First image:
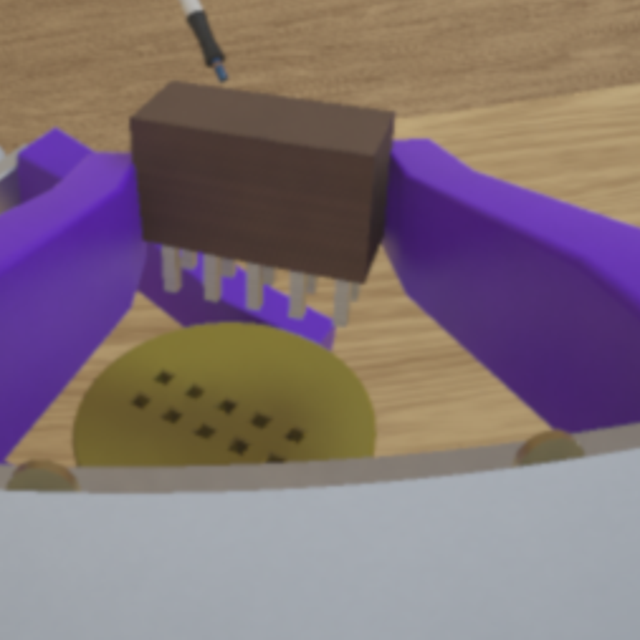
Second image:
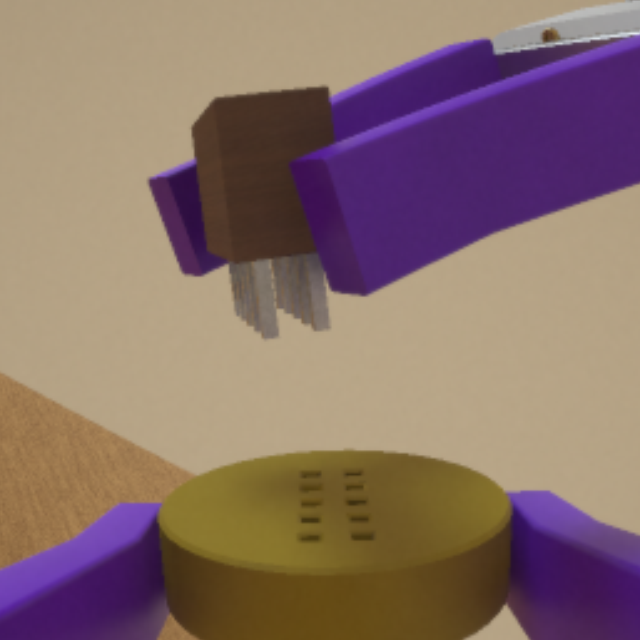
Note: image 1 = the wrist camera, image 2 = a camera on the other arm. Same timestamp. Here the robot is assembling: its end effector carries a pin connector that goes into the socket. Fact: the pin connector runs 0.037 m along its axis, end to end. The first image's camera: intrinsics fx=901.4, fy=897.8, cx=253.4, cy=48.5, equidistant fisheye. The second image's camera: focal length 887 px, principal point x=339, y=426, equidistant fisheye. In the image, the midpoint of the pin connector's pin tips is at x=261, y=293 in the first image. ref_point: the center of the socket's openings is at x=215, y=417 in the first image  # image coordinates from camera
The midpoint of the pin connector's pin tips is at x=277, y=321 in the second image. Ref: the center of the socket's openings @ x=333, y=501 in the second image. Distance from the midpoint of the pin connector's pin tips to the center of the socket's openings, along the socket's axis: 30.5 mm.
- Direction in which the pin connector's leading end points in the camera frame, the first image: [0.00, 0.94, 0.35]
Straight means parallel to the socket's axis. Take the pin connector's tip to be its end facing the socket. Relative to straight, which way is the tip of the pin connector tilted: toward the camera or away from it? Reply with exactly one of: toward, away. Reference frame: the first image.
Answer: toward
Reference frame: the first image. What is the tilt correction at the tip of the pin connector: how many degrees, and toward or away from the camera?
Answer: 5° away from the camera
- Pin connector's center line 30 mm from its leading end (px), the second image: x=255, y=145
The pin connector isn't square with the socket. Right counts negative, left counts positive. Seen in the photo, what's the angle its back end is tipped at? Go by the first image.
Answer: -2°
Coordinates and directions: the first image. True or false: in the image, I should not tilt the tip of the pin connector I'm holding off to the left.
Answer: True
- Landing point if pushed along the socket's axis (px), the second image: x=284, y=490
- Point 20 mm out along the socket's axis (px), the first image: x=209, y=349
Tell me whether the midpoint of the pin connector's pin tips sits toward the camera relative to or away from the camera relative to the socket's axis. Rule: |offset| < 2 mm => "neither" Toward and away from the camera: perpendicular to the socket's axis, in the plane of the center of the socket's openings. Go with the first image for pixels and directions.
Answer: Away
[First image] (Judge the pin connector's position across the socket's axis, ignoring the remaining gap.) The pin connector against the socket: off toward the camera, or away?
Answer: away
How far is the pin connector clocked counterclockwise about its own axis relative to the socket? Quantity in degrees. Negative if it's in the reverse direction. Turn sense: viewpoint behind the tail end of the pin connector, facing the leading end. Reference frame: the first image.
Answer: 12
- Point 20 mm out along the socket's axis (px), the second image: x=330, y=387
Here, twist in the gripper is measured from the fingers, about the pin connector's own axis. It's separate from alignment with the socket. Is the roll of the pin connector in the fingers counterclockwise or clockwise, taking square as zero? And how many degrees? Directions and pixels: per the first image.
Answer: Clockwise, 21°
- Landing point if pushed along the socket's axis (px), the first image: x=265, y=402
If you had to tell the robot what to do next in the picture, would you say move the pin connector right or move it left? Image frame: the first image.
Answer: I'd say move it left.
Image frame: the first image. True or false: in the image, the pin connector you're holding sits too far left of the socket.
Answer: False
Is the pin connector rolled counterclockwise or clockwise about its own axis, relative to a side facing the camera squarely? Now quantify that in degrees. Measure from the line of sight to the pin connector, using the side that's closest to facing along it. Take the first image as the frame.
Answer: Clockwise, 18°
